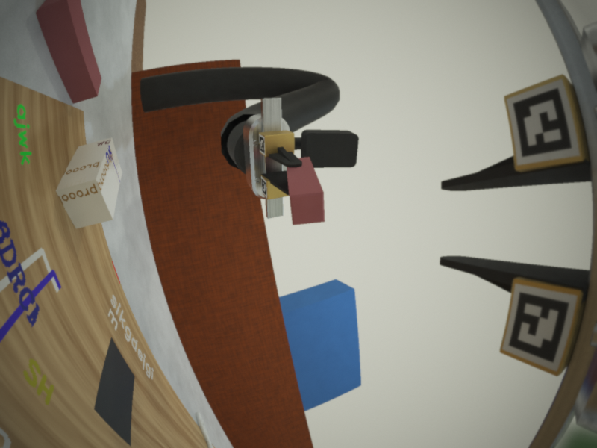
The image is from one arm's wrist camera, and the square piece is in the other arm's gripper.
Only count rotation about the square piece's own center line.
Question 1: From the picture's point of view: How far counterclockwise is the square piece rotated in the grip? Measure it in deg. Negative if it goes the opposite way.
5
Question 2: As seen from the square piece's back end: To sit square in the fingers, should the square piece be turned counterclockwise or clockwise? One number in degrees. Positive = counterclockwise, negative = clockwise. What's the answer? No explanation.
5
